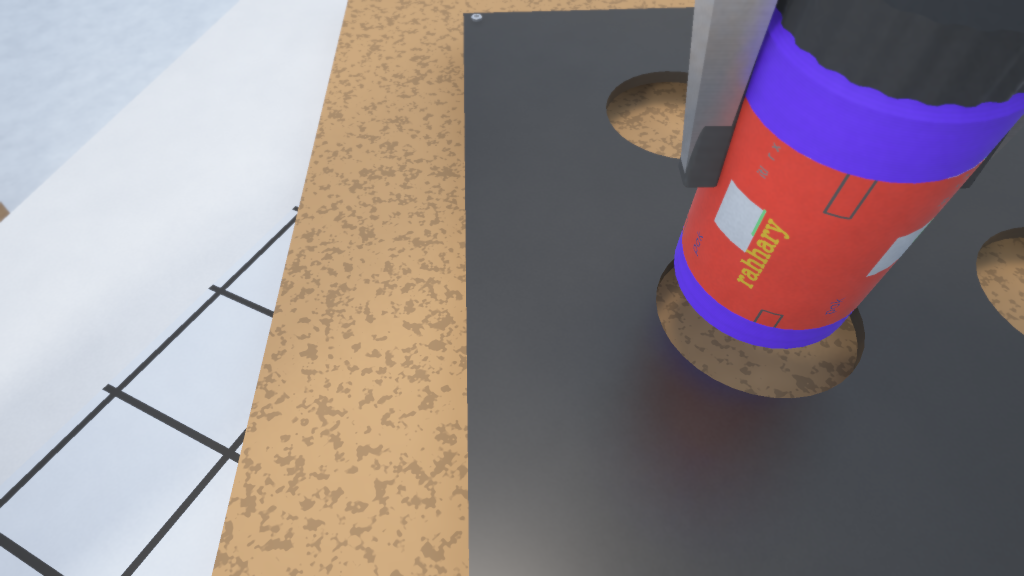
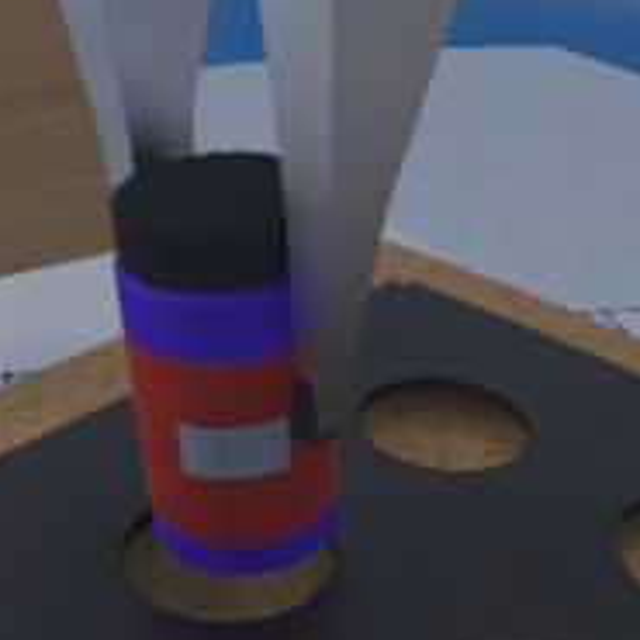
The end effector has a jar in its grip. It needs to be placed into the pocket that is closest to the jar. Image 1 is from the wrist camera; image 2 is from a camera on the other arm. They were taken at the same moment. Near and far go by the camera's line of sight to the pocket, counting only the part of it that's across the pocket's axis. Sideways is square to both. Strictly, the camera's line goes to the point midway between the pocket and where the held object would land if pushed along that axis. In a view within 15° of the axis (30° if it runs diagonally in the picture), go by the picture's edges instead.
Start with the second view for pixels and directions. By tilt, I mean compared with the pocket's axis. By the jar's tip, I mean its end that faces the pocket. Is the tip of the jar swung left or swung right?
It's swung right.

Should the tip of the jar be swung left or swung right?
It should be swung left.

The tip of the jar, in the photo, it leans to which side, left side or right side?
right

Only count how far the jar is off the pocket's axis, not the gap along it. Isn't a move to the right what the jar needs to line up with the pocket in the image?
No

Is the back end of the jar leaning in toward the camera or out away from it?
toward

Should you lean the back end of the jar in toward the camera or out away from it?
away

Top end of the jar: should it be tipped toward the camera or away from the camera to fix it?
away

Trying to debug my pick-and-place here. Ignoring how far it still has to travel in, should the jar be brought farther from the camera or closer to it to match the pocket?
Closer

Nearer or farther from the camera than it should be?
farther

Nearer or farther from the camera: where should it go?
nearer
